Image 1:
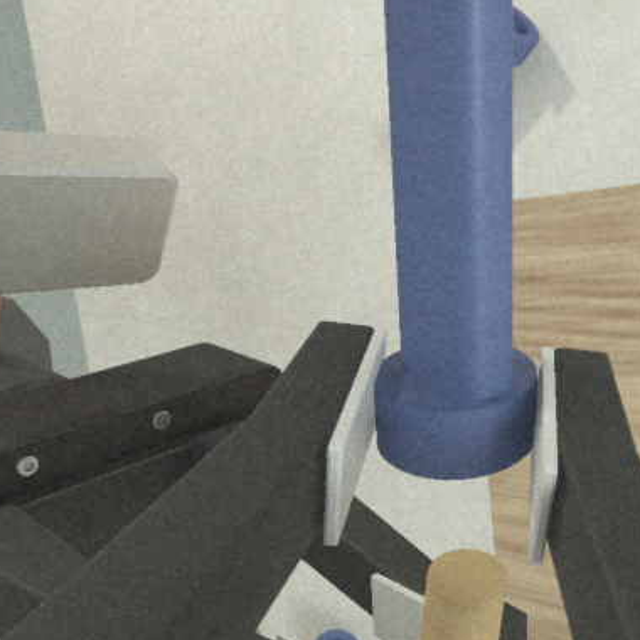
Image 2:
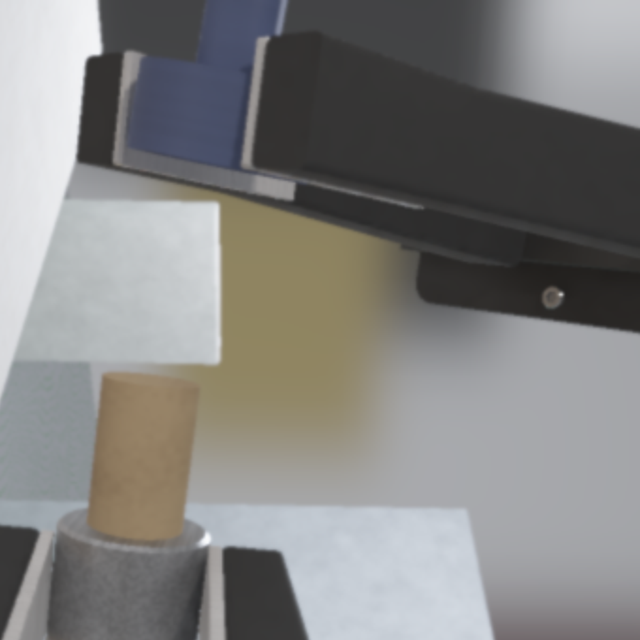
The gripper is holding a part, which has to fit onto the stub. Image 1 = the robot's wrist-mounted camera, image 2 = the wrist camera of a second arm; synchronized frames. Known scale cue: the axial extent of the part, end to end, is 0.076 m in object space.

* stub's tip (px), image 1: [467, 575]
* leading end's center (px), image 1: [457, 436]
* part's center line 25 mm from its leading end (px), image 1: [453, 285]
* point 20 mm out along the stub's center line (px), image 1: [480, 476]
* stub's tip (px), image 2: [151, 379]
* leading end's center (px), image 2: [218, 166]
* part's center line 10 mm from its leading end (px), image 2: [232, 86]
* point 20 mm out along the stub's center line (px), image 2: [168, 232]
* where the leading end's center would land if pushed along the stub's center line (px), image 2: [191, 385]
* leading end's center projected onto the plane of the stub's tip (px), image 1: [440, 588]
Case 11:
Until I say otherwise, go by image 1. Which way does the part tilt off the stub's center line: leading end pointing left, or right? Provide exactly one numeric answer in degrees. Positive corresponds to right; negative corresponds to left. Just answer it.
7
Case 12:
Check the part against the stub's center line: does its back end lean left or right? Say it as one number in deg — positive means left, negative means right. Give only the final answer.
7
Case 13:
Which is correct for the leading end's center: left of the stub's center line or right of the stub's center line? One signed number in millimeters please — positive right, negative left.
-4.2
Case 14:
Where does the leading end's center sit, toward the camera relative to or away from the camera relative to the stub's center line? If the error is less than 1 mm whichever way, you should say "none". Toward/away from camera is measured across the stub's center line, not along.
toward
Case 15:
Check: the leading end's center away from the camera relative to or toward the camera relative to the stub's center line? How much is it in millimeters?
toward, 3.7 mm
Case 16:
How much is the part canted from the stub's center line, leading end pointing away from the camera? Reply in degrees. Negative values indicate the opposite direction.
-1
